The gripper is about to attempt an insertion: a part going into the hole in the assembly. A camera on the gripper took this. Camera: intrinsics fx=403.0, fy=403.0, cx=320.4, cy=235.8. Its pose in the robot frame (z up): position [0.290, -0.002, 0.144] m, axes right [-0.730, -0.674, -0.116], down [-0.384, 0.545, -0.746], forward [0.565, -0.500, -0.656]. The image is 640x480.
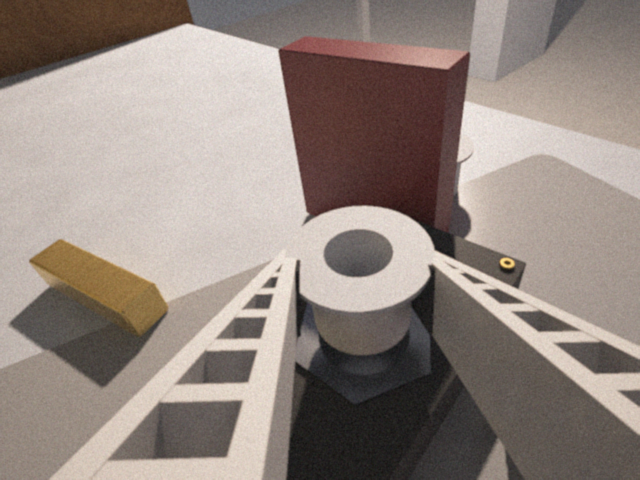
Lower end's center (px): (362, 313)
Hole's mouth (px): (363, 332)
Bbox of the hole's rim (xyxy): [318, 297, 409, 374]
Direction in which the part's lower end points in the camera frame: [0.11, 0.74, 0.66]
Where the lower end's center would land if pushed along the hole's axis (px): (363, 332)
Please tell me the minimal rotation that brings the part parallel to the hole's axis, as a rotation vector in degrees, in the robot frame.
[0, 0, 0]
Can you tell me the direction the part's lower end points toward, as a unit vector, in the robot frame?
[0.01, 0.00, -1.00]
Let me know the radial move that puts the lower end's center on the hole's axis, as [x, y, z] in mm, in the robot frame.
[0.1, 0.1, 0.0]
